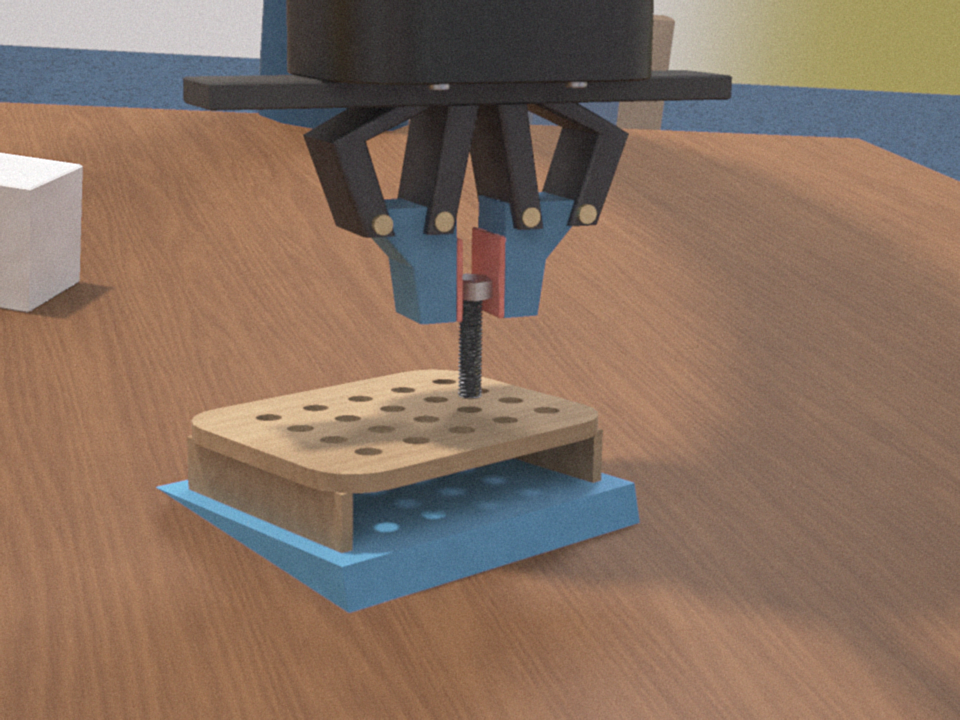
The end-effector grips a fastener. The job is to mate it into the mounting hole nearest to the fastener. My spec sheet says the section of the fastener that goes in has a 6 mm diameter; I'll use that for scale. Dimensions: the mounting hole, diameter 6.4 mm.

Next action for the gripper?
It's lined up and straight, so push it straight in.
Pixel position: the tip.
[469, 396]
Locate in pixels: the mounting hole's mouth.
[469, 409]
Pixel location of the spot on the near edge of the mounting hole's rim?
[469, 412]
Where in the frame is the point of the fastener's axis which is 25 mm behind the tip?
[470, 295]
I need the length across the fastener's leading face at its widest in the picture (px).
24 px
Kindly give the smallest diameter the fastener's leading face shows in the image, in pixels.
6 px
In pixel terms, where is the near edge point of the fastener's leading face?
[469, 399]
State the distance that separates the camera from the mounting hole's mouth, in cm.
40.7 cm
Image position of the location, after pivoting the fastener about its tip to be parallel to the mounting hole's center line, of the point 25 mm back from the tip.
[471, 295]
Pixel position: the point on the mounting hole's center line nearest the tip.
[469, 396]
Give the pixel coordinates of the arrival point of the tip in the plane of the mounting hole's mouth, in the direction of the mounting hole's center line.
[469, 409]
